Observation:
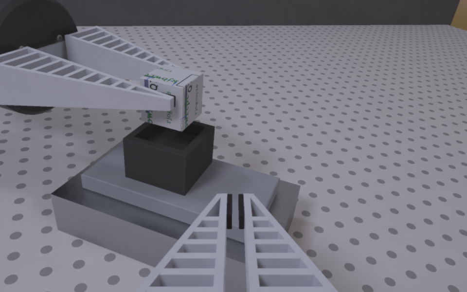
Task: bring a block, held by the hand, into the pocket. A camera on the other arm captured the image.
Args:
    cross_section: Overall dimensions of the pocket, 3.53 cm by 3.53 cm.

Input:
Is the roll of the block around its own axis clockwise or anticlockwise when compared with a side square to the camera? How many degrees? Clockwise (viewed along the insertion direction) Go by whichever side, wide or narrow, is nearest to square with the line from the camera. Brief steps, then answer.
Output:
Across its lower end, its midline runs from [153, 112] to [191, 122]
Square to the camera, that would run from [150, 117] to [193, 117]
So it's rolled about 28° clockwise
Final answer: 28° clockwise

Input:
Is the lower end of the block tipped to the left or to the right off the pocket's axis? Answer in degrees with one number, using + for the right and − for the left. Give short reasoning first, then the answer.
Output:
Lower end at [172, 117]
20 mm back along its center line: [172, 89]
If it were straight, that would be at [172, 89]
The difference has a component of 0.1 px to the left
At about 1.59 px/mm, that's 0.1 / 1.59 = 0.1 mm
Its top leans asin(0.1 / 20) = 0° that way
Final answer: 0
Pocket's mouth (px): [171, 131]
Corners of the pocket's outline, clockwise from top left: [133, 136], [161, 115], [205, 127], [182, 150]
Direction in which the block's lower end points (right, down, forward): [-0.09, 0.85, 0.52]
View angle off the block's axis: 63°
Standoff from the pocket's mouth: 10.2 mm
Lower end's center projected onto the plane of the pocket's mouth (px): [172, 130]
